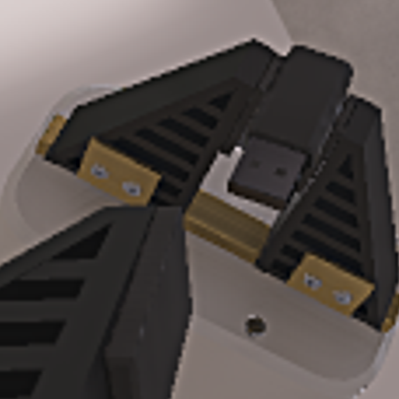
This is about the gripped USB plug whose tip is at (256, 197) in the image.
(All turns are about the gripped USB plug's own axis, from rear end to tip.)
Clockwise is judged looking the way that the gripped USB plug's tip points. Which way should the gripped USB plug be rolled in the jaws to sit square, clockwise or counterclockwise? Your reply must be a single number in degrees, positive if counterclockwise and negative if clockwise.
+15
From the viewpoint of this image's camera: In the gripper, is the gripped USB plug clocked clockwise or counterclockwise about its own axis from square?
Counterclockwise
